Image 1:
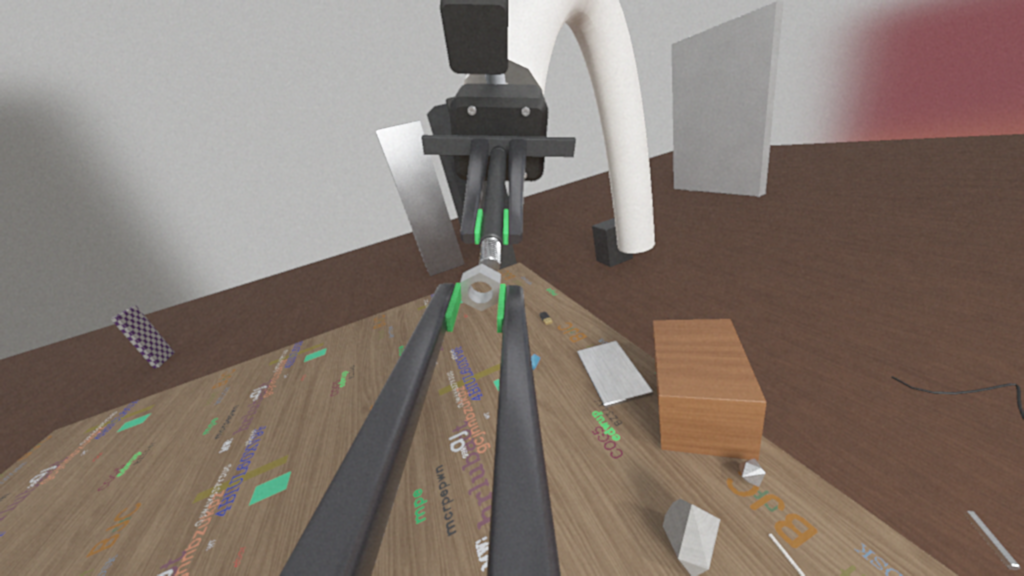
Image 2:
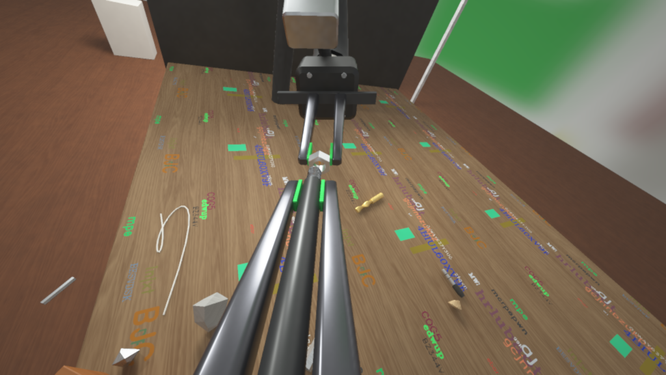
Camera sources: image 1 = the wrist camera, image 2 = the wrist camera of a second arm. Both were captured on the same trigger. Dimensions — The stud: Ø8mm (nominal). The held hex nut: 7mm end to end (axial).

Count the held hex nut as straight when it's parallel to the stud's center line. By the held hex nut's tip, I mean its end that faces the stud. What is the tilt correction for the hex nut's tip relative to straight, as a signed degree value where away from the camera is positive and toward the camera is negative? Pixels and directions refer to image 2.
-11.2°
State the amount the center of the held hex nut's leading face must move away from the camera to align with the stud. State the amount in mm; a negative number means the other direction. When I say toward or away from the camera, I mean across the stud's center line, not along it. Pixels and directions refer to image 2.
-0.4
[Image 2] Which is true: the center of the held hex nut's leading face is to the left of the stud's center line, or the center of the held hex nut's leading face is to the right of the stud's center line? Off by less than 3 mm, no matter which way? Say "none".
none
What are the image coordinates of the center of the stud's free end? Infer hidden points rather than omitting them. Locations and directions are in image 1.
(489, 266)
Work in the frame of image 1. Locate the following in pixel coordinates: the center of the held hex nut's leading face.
(482, 282)
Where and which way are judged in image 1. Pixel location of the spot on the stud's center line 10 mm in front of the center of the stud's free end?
(488, 283)
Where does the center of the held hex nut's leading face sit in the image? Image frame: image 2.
(319, 166)
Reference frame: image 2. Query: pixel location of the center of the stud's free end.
(314, 171)
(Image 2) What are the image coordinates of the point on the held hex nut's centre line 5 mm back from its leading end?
(319, 162)
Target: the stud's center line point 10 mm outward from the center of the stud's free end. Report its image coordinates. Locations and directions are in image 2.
(315, 164)
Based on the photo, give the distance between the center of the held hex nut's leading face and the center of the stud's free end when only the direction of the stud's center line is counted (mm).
8.6
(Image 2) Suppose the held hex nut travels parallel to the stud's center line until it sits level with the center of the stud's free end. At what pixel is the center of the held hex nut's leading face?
(318, 173)
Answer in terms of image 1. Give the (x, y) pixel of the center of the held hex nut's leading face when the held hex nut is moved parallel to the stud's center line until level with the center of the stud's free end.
(483, 267)
